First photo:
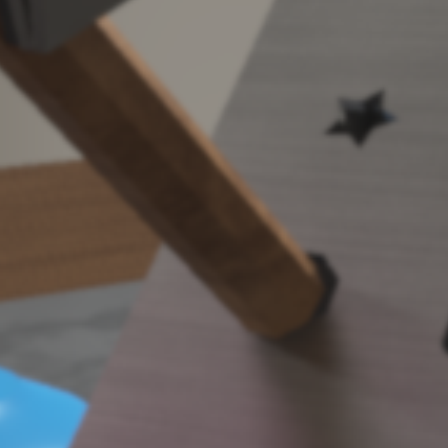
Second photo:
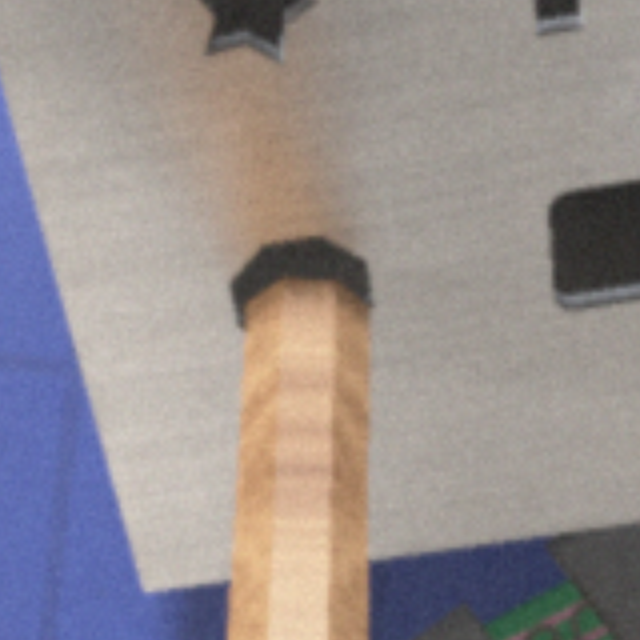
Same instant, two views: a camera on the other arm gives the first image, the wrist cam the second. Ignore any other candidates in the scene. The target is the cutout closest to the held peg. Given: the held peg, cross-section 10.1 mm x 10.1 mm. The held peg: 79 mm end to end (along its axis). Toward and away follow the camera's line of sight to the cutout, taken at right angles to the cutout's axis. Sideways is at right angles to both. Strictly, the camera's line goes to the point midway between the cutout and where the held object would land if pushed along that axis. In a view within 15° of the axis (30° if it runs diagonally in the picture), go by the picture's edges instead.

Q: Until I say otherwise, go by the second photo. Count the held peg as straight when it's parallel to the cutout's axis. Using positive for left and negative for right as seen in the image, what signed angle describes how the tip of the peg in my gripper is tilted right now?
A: -5.6°
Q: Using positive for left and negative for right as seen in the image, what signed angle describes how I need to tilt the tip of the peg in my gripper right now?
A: 5.6°
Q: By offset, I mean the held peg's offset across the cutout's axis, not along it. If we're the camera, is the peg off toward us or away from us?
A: away from us
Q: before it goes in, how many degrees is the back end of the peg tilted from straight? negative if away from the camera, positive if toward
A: -6.2°
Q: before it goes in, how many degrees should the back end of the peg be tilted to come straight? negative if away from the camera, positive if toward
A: +6.2°
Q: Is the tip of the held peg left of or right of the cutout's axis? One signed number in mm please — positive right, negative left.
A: 0.3
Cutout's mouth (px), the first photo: (289, 291)
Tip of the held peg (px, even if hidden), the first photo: (283, 300)
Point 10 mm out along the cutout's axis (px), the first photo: (261, 240)
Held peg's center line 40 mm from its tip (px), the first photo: (105, 100)
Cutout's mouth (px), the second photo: (301, 295)
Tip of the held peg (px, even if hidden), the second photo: (307, 318)
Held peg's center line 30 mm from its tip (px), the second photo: (298, 605)
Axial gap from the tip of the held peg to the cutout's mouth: 0.8 mm
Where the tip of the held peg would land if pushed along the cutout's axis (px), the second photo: (307, 312)
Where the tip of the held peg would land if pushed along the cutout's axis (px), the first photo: (285, 304)
